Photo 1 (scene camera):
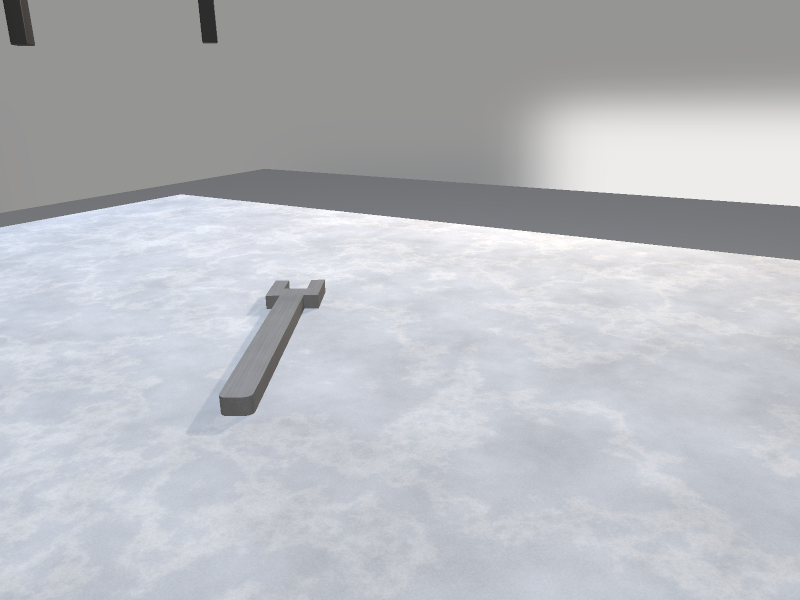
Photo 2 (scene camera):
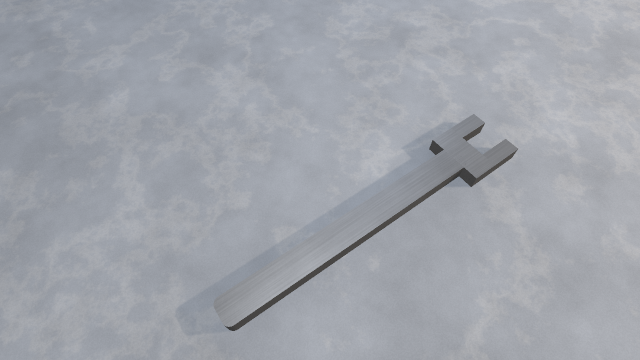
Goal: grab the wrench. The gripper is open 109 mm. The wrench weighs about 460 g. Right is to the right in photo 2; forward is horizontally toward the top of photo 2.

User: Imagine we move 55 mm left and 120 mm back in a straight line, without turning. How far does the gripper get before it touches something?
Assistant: All the way
